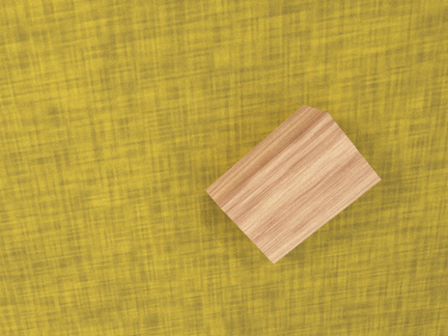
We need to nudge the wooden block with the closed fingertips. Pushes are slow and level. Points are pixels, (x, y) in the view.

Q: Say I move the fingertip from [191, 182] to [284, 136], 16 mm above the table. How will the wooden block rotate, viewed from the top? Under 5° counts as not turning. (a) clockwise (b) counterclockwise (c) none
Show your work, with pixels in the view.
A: In the view, it goes mostly right.
The center of mass is at [288, 185].
The push's line passes above the center of mass.
Pushing right, above the center of mass, turns it clockwise.
Answer: a
